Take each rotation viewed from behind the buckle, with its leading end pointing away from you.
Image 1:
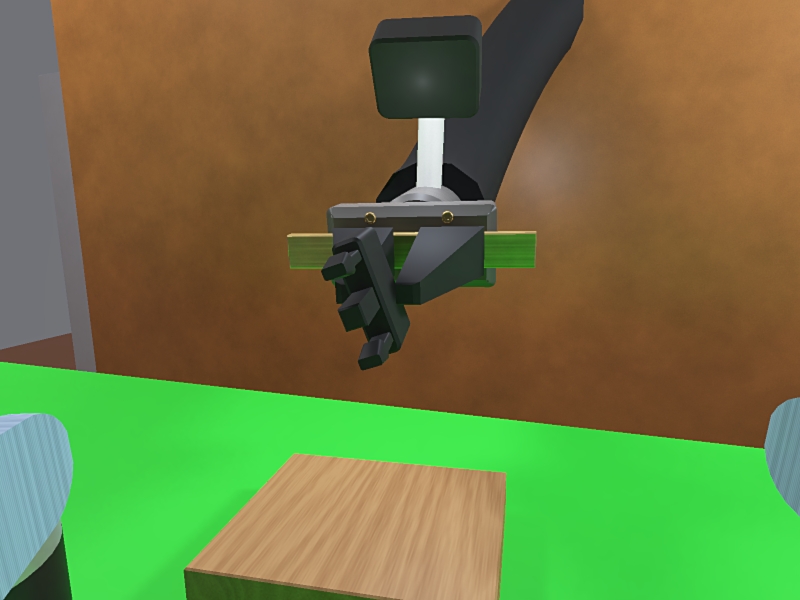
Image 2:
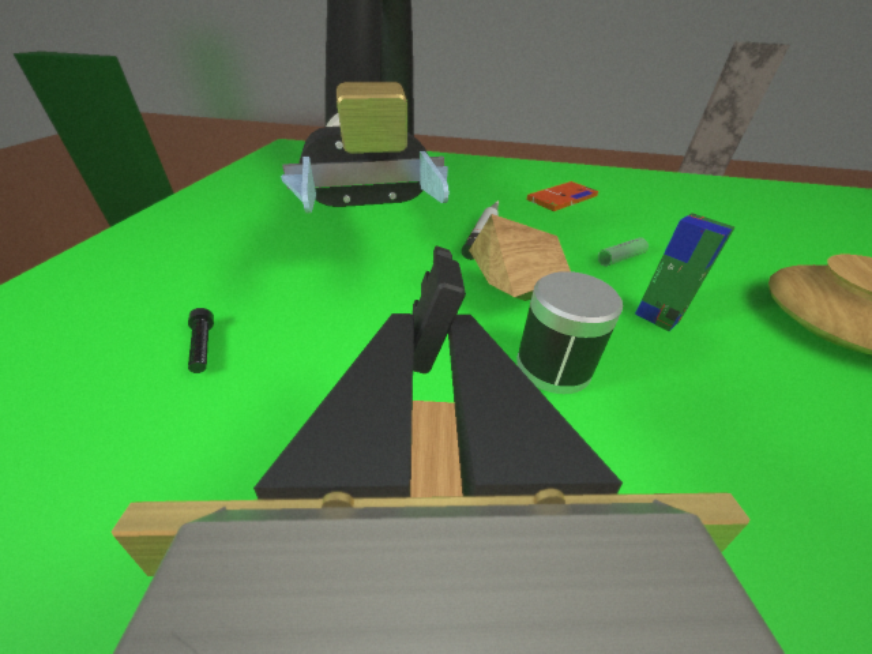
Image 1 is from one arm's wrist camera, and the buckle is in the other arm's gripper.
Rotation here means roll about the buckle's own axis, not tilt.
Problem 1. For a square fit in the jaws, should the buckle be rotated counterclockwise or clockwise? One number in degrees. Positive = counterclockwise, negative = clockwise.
18
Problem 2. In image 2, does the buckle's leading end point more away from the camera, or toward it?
away
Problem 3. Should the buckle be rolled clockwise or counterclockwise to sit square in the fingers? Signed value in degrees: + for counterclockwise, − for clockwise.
18
